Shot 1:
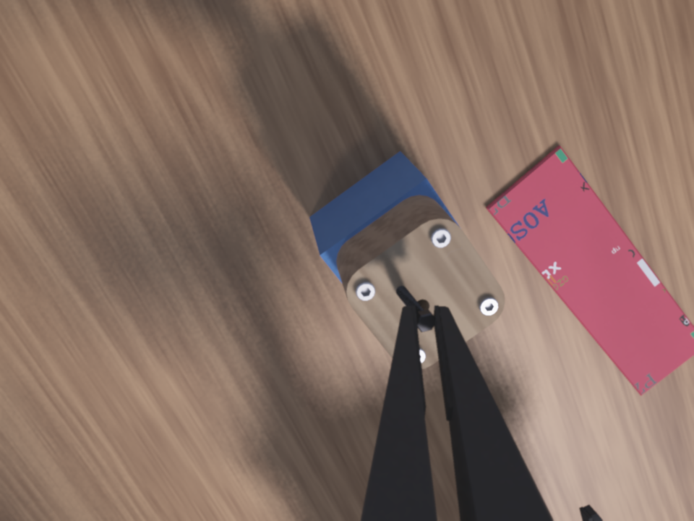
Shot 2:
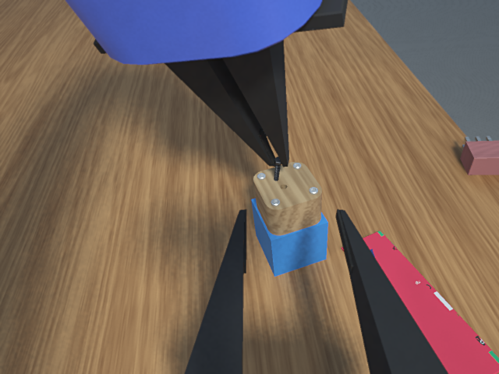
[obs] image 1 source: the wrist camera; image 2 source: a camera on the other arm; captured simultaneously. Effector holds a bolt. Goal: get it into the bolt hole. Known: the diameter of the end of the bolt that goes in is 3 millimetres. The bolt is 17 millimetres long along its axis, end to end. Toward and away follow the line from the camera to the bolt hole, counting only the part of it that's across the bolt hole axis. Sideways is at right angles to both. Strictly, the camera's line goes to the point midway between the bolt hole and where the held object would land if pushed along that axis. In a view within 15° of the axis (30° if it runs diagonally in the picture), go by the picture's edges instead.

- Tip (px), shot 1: (400, 290)
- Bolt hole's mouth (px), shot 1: (421, 306)
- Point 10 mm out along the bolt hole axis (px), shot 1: (431, 323)
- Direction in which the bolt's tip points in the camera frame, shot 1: [-0.29, -0.42, 0.86]
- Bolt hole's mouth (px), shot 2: (283, 186)
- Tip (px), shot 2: (276, 179)
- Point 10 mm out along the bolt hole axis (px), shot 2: (282, 173)
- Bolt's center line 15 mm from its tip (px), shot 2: (278, 162)
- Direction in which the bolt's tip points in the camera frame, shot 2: [-0.03, 0.64, 0.77]
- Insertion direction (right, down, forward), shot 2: [0.10, 0.73, 0.68]
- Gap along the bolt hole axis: 0.04 cm
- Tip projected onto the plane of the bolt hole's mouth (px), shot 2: (276, 179)
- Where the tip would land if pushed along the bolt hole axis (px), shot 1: (400, 289)

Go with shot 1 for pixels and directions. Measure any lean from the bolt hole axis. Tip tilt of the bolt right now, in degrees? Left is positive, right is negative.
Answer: +6°

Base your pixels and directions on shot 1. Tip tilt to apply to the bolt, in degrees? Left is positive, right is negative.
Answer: -6°

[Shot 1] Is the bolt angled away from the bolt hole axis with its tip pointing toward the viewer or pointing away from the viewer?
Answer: Toward

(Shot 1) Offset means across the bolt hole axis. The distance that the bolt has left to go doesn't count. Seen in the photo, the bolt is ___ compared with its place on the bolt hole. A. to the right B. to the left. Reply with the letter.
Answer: B

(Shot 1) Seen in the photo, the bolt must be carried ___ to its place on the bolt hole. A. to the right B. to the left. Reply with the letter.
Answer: A

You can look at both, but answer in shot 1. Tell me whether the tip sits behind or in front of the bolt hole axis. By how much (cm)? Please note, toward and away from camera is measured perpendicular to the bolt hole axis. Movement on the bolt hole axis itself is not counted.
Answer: In front, 0.71 cm

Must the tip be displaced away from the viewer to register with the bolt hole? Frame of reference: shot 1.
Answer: Yes
